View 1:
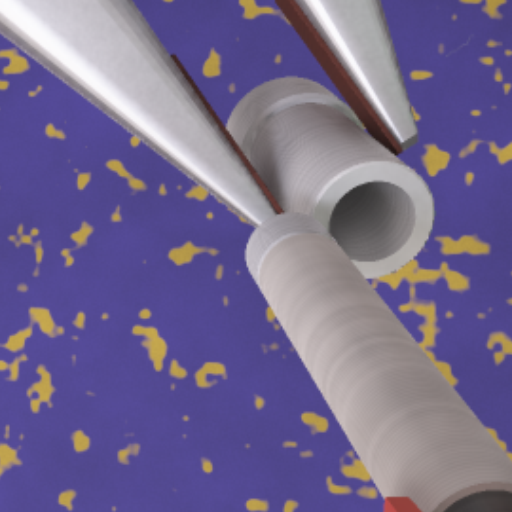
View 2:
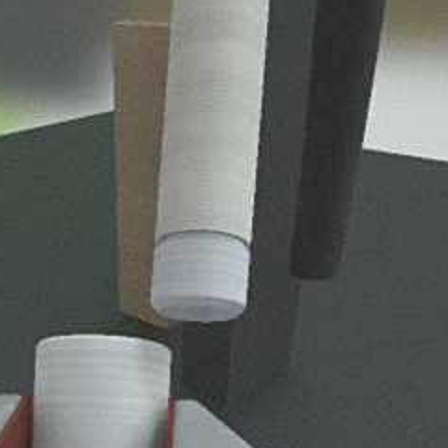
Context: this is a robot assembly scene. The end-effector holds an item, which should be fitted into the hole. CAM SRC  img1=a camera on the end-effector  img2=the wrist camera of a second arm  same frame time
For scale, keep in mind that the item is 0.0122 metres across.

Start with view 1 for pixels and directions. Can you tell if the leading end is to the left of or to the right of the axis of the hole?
Left

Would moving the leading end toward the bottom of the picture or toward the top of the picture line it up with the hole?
Up

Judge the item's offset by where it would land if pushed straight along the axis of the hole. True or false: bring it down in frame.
False

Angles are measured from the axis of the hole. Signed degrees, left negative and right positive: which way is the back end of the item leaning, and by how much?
-3°
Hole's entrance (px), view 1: [372, 222]
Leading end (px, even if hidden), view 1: [286, 249]
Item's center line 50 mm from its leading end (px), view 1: [413, 433]
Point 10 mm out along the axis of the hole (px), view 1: [399, 249]
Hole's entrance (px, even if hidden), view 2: [103, 347]
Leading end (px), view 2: [196, 314]
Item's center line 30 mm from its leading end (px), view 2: [214, 80]
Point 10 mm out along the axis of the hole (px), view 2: [106, 277]
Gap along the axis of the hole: 3.7 mm
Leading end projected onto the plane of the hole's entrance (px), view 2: [195, 342]
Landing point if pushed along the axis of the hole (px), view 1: [278, 239]

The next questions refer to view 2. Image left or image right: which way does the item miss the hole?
Image right

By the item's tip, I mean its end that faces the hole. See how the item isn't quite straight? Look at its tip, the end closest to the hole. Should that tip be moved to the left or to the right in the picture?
Right
